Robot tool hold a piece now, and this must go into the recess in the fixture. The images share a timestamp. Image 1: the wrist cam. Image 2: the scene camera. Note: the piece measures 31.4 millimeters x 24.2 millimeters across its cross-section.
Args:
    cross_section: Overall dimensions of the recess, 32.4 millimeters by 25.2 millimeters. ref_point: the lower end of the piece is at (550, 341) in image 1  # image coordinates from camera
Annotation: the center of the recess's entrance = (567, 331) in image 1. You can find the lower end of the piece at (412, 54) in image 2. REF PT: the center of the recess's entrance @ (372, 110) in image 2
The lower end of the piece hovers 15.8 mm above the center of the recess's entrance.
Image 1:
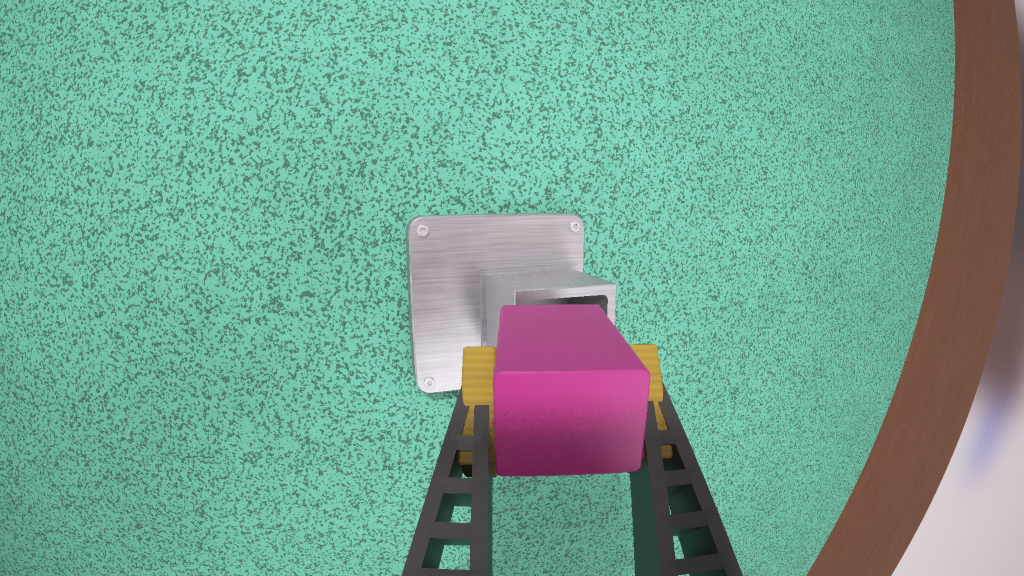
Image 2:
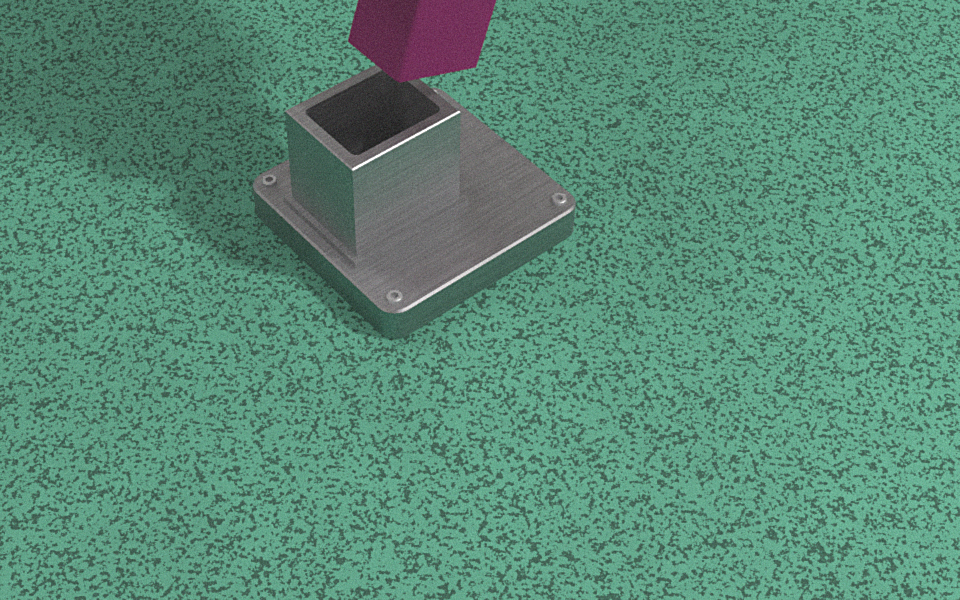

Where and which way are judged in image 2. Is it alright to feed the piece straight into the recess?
Not yet. Swing the piece's back end 15° to the left and 12° toward the viewer, pivoting on its tip. Shift the piece 11.9 mm to the left and 6.2 mm toward the viewer. Then push it straight in.
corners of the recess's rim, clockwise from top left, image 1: (524, 300), (608, 294), (605, 359), (524, 370)
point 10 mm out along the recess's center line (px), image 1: (579, 339)
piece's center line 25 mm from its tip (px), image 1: (557, 369)
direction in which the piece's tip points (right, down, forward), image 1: [-0.01, -0.21, 0.98]
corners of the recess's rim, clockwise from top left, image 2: (302, 111), (389, 66), (442, 109), (354, 157)
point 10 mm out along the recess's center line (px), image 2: (371, 84)
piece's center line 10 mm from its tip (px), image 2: (420, 24)
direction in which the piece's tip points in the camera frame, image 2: [-0.26, 0.79, 0.56]
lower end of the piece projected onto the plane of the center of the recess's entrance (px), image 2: (412, 96)
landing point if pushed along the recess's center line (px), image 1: (532, 329)
